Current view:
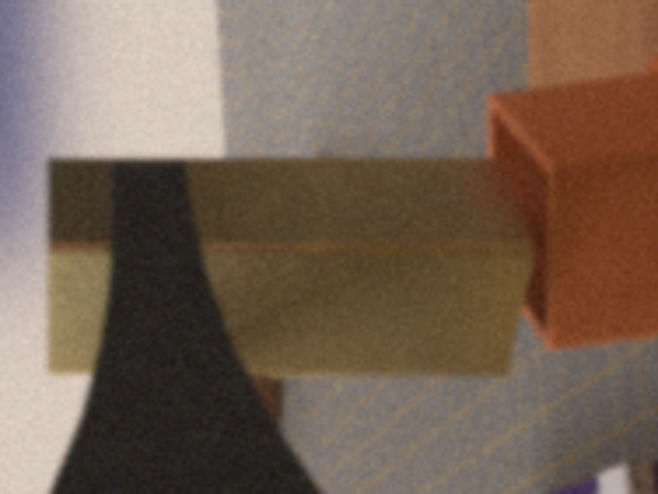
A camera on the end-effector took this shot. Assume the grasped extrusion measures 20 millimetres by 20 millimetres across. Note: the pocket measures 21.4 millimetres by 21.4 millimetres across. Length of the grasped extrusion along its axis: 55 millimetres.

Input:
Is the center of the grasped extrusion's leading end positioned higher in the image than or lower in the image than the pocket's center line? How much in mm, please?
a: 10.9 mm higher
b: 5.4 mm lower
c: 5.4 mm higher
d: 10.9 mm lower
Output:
b
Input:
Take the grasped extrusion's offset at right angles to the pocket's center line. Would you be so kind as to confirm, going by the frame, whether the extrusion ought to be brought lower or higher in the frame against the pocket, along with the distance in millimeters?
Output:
Higher, 5.4 mm
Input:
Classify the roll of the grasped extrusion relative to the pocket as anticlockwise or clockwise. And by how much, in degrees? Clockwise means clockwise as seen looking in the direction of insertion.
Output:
10 degrees clockwise
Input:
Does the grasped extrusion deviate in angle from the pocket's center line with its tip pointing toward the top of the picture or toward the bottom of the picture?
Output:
Down
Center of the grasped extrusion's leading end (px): (501, 266)
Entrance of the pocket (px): (519, 219)
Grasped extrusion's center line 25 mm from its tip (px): (295, 265)
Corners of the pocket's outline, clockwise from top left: (491, 107), (548, 173), (548, 337), (493, 258)
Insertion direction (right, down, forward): [0.99, -0.14, -0.03]
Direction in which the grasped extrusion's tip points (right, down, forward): [1.00, 0.00, -0.03]
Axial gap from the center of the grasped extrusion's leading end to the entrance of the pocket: 3.2 mm
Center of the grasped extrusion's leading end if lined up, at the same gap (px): (492, 222)
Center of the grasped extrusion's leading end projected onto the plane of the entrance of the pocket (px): (527, 262)
